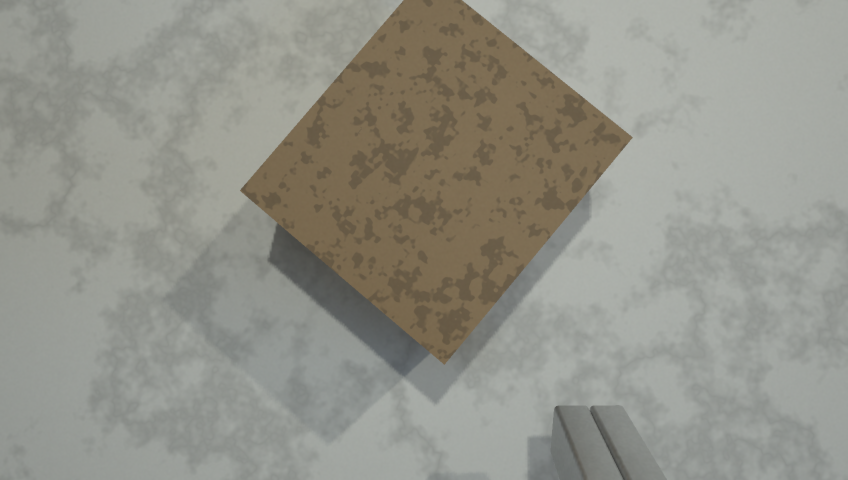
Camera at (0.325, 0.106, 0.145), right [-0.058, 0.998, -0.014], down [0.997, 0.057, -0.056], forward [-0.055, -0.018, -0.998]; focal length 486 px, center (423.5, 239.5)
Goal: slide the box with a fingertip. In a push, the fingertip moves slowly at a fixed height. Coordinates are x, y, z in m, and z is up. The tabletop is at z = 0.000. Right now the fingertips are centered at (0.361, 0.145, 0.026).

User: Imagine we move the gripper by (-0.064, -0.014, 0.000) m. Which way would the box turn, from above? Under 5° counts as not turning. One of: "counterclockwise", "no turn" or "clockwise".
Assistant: counterclockwise
